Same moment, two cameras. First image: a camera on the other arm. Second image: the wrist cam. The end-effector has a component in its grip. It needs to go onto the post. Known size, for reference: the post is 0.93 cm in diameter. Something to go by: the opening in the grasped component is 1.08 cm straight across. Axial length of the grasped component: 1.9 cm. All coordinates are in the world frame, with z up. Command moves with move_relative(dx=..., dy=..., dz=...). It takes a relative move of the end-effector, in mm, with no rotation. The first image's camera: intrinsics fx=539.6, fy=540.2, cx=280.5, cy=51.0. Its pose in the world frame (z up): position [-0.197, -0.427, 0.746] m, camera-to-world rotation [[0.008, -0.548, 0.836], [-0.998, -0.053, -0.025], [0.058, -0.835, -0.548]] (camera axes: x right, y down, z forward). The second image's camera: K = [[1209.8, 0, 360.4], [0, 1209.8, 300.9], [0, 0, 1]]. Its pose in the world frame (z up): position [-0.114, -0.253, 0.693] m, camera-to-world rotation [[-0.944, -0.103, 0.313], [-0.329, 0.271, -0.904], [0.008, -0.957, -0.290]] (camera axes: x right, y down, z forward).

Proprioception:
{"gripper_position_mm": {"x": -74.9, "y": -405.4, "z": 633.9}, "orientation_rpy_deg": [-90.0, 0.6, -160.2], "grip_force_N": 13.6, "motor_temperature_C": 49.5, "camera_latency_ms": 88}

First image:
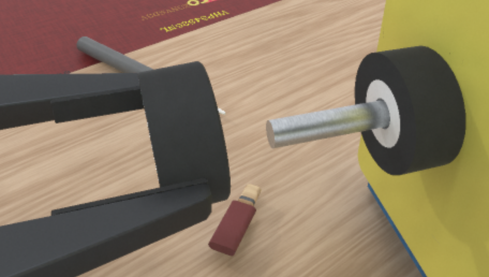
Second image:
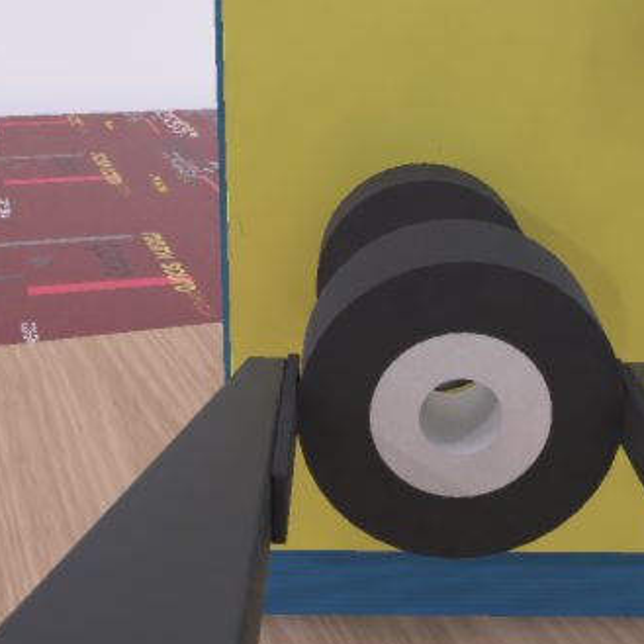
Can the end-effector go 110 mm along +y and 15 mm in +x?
move_relative(dx=15.0, dy=110.0, dz=0.0)
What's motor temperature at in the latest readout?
49.5 C
